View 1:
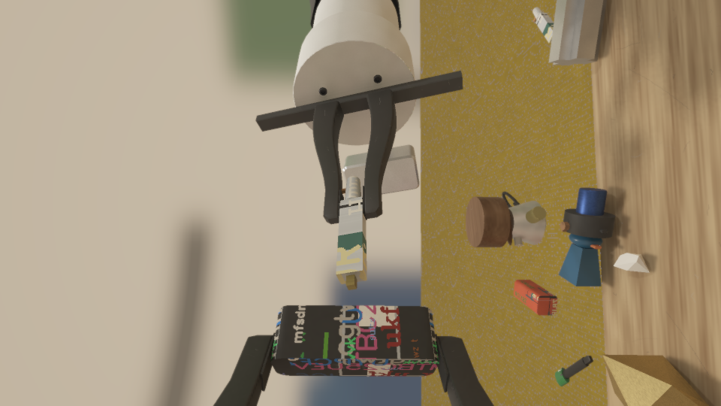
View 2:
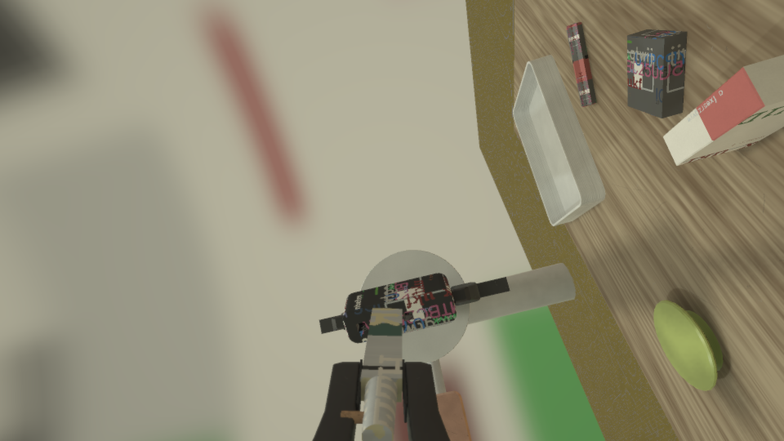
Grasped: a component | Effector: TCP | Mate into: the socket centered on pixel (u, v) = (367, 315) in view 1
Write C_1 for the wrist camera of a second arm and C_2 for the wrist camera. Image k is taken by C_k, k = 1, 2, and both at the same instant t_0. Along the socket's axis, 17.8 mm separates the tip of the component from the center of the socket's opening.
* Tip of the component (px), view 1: [351, 287]
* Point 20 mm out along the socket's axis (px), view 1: [366, 263]
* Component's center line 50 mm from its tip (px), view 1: [353, 200]
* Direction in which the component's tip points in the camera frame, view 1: [0.00, 0.69, -0.73]
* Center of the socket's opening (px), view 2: [408, 316]
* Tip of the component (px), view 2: [387, 312]
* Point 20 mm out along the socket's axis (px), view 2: [410, 343]
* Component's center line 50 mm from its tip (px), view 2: [380, 396]
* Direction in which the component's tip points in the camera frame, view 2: [0.02, -0.21, 0.98]
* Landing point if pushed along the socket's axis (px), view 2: [387, 290]
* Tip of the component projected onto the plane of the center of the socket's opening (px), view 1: [350, 332]

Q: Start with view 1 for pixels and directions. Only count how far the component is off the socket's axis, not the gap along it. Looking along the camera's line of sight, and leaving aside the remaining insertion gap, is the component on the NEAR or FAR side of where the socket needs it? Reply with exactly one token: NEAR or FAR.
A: FAR

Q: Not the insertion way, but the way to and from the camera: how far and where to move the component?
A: 14.5 mm closer to the camera

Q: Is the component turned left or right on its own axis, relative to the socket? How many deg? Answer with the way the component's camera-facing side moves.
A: Hard to tell from this view: somewhere between 38 degrees left and 5 degrees left. A closer look or another angle would help.

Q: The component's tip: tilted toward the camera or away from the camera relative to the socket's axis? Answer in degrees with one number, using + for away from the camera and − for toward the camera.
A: -6

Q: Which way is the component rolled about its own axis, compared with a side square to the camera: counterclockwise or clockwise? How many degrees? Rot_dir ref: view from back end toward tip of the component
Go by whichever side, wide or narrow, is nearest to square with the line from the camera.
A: Can't tell exactly from this view: somewhere between 39 degrees clockwise and 13 degrees counterclockwise. I'd look again from closer, or from another side.

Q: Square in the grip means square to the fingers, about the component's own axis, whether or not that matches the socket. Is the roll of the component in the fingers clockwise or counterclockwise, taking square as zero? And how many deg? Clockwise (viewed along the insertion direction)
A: Can't tell exactly from this view: somewhere between 6 degrees clockwise and 28 degrees counterclockwise. A closer look or another angle would help.

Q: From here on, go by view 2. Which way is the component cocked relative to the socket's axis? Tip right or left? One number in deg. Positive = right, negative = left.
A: 1

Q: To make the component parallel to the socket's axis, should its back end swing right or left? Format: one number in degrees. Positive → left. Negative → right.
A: -1
